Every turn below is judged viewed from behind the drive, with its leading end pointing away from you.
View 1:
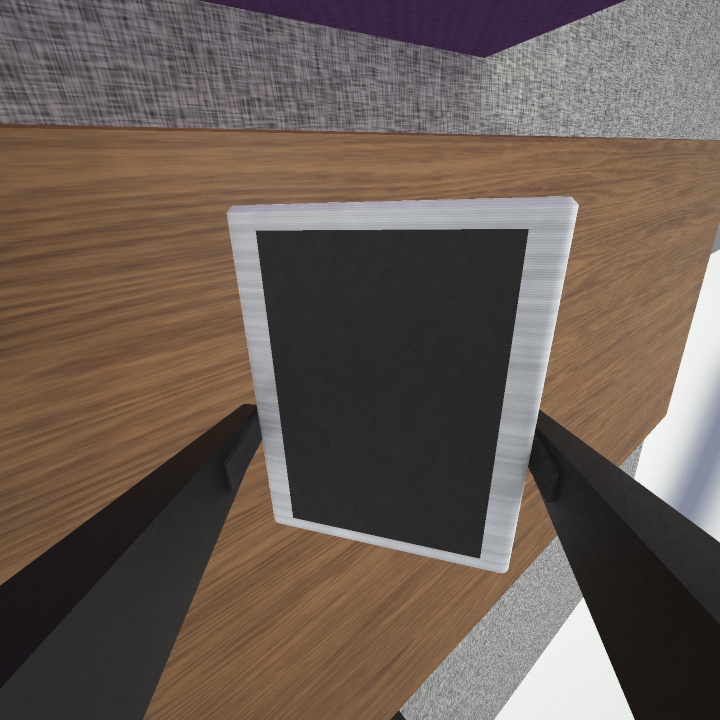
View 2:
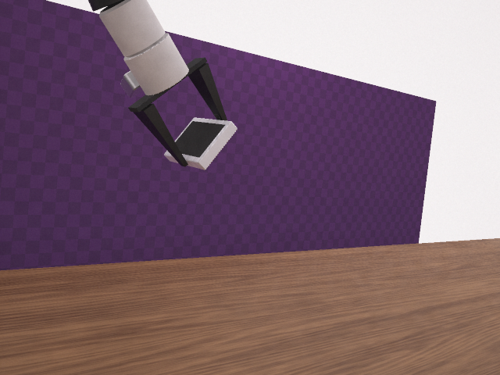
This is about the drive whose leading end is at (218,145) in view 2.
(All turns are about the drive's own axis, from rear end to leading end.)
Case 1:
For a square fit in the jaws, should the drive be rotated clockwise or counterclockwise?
counterclockwise
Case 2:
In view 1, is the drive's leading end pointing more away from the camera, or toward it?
away
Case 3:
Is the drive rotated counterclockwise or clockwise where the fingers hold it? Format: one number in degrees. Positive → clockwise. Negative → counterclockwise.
12.1
